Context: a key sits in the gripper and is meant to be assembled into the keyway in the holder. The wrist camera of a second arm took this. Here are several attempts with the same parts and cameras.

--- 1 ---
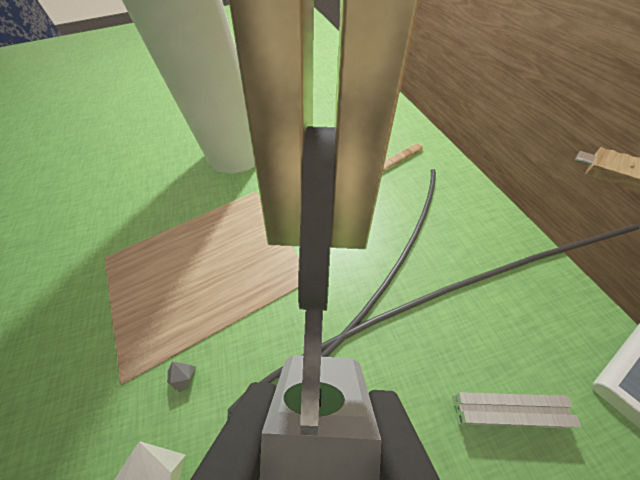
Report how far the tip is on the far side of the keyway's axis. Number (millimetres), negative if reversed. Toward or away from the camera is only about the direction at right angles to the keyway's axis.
-10
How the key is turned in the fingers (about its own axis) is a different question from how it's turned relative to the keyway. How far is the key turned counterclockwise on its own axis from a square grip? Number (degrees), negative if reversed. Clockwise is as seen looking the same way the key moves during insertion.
0.0

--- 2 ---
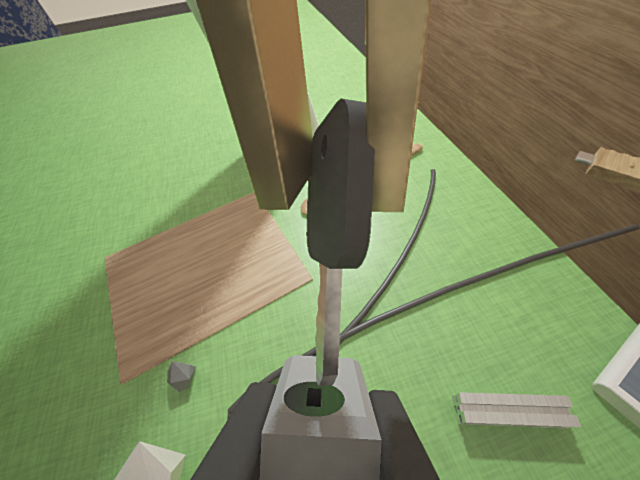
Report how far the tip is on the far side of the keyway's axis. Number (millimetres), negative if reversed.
-5
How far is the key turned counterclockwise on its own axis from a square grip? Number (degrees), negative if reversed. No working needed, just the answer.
28.6

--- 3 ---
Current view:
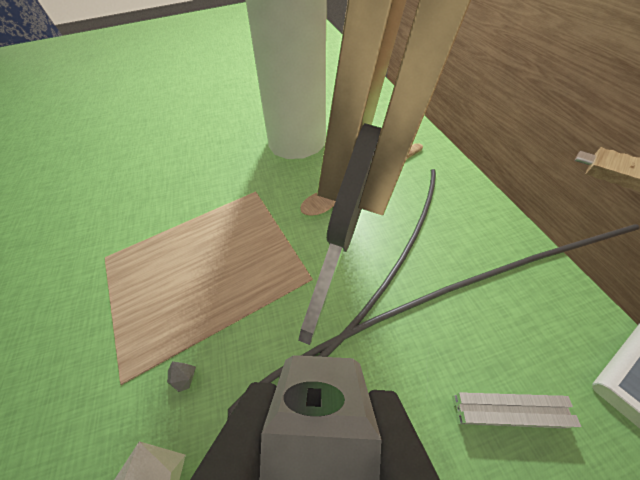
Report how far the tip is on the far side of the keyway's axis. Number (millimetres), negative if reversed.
5
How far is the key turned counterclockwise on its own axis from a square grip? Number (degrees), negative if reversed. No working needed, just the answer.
0.1

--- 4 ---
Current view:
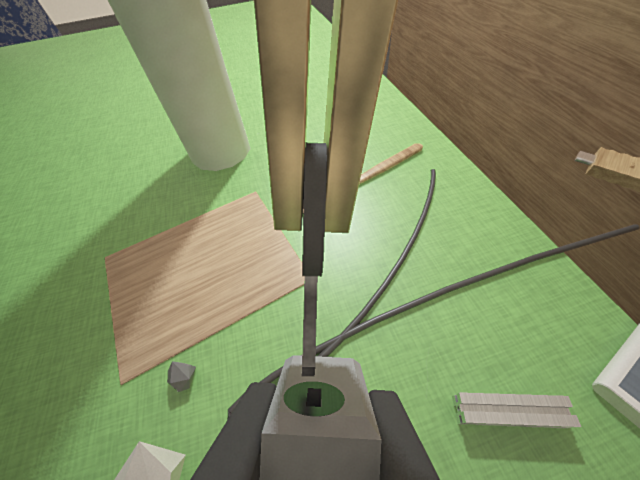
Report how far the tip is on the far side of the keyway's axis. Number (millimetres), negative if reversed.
4
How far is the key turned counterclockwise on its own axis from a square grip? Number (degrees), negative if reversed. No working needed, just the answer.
0.0

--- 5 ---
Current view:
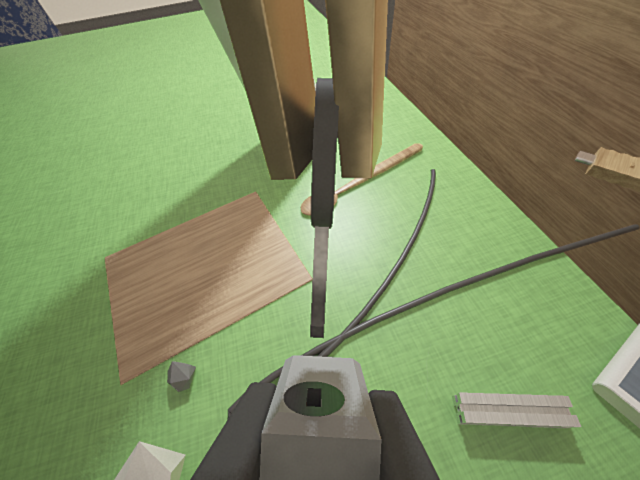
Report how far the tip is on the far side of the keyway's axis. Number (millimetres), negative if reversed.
0
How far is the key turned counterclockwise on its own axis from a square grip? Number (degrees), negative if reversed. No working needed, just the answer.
15.7

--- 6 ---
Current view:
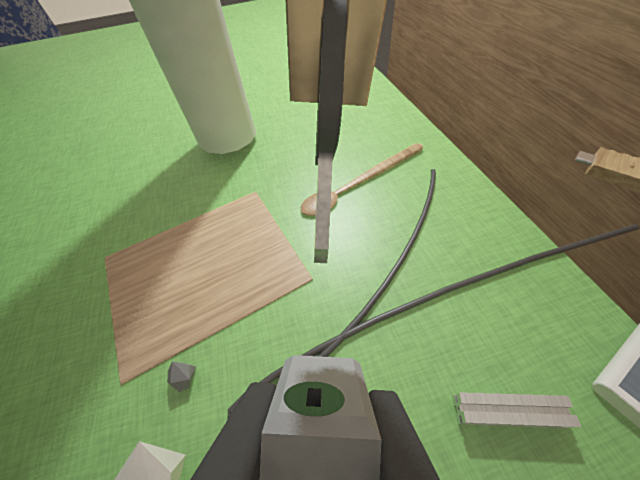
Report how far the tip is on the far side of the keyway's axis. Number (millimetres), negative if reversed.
2
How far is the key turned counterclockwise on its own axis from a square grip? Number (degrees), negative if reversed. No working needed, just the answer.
0.0

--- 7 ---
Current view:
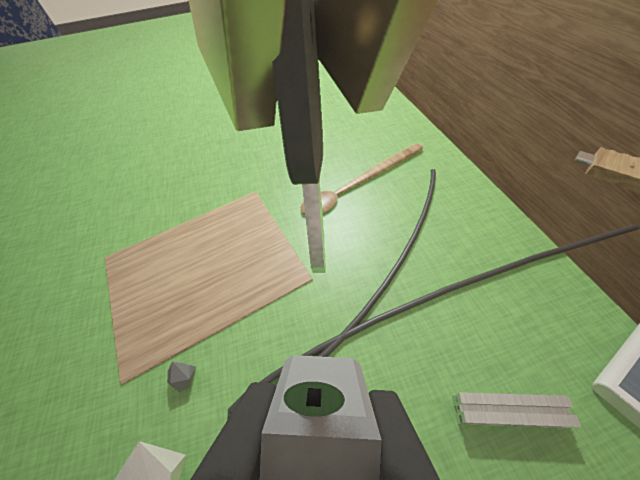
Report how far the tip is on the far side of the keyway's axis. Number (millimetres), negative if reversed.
4
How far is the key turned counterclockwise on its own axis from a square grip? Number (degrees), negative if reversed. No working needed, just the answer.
-30.8

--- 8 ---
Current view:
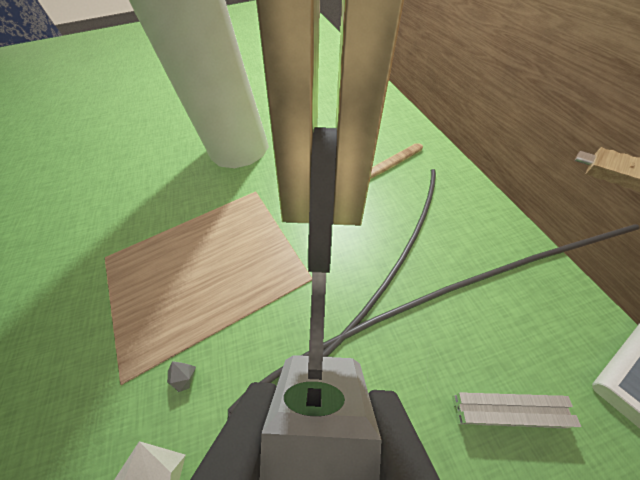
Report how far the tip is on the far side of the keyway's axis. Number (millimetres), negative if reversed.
0
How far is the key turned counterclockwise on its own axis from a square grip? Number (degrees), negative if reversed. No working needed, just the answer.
0.0
